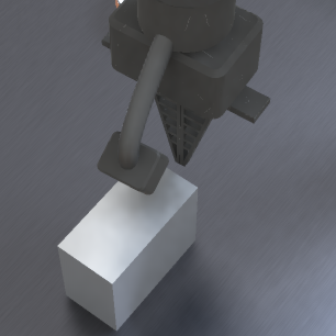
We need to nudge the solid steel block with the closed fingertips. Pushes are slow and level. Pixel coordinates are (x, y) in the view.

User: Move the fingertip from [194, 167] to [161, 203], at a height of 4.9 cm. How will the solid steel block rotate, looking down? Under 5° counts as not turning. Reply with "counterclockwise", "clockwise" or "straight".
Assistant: straight
